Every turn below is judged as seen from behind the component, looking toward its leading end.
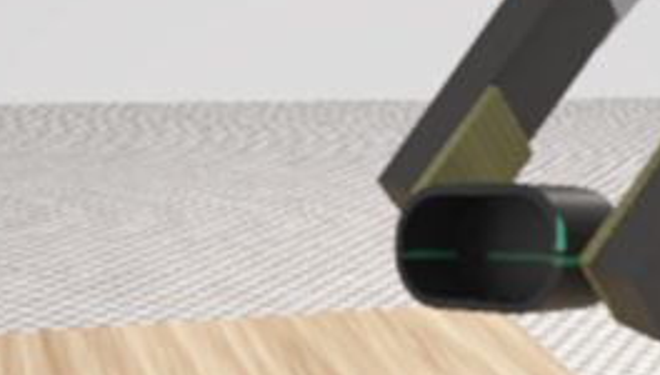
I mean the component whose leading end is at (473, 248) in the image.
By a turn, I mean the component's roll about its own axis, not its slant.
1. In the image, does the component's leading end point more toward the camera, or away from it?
Toward

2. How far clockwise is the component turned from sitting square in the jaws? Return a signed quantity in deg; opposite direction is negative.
16.6
